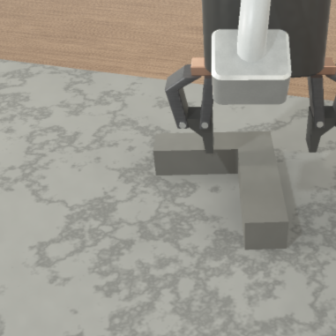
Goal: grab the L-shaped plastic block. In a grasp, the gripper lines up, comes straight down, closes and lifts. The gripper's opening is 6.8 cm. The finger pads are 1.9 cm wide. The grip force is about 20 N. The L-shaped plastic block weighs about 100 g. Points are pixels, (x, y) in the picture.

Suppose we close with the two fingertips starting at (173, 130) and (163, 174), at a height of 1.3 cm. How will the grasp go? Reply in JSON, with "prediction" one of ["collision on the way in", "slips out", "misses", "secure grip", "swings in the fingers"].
{"prediction": "secure grip"}
